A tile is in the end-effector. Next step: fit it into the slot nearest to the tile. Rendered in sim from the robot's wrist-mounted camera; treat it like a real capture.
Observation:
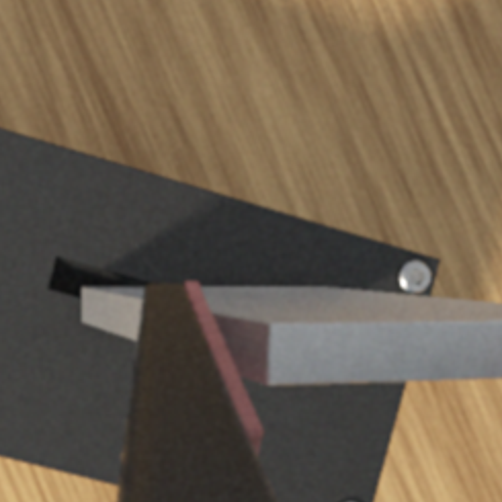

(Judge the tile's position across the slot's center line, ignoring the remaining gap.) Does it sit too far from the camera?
Yes.

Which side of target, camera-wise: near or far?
Far.

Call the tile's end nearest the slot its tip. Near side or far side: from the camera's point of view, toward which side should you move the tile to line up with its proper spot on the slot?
Near side

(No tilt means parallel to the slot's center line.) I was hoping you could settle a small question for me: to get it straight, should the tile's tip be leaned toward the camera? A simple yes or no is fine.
No

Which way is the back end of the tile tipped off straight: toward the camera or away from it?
The back end is tipped away from the camera.

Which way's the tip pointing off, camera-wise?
Toward the camera.

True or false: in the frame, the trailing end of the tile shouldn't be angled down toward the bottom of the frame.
True

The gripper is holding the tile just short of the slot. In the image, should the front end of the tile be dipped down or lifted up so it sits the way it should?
down

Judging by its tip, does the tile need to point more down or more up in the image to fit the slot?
down

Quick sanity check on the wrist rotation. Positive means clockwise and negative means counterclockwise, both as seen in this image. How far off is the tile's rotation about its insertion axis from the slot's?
-16°

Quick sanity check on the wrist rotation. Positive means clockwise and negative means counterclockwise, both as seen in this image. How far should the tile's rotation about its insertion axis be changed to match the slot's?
16°
